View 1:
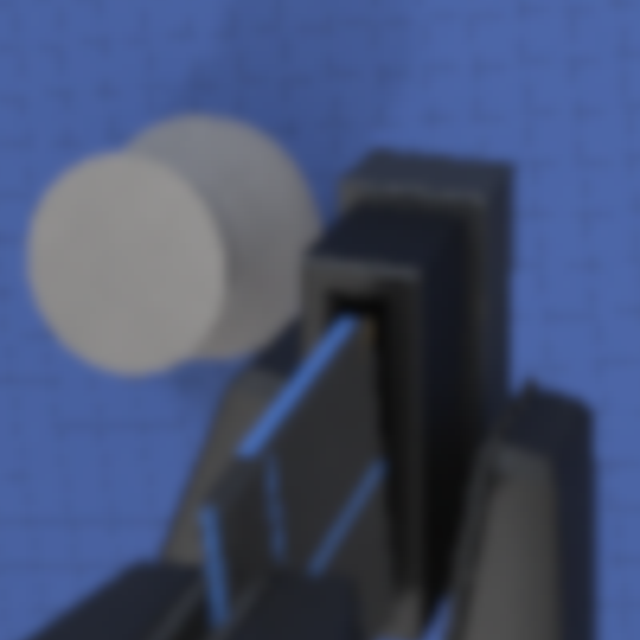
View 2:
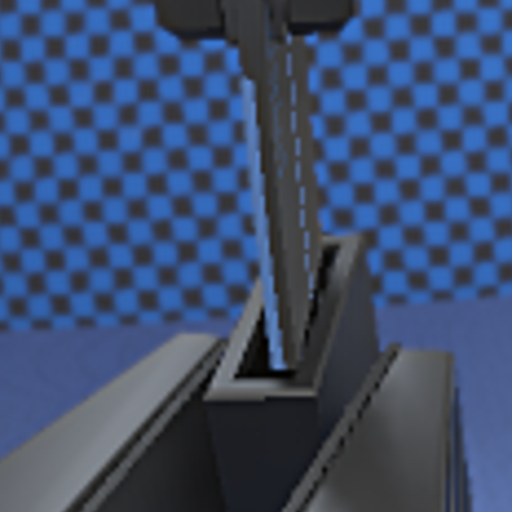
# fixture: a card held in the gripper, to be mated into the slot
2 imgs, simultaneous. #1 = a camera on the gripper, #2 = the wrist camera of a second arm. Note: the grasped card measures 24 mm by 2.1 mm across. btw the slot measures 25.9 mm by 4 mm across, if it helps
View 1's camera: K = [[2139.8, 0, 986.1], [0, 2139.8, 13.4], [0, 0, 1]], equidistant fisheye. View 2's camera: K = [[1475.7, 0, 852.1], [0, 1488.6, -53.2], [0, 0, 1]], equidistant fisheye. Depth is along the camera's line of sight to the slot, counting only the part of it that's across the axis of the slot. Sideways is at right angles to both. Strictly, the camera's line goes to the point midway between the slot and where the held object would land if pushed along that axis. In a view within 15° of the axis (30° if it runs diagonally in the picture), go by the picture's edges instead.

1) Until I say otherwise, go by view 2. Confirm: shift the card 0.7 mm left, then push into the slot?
No. Roll the card 4 degrees clockwise, as seen from its tail end. Then make that move, and guide it straight in.
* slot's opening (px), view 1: [358, 461]
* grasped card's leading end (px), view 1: [369, 468]
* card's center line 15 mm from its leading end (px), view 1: [312, 557]
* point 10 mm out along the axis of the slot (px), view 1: [317, 518]
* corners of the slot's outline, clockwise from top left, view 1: [331, 296], [383, 303], [386, 615], [337, 607]
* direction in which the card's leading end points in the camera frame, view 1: [0.00, -0.22, 0.98]
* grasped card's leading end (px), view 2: [300, 305]
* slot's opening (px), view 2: [291, 305]
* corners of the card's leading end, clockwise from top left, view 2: [302, 249], [323, 249], [298, 370], [273, 371]
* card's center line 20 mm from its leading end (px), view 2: [278, 88]
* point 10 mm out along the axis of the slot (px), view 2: [277, 200]
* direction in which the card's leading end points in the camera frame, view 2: [-0.03, 0.98, 0.22]
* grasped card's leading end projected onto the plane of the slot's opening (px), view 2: [300, 307]
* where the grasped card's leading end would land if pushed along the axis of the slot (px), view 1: [369, 467]
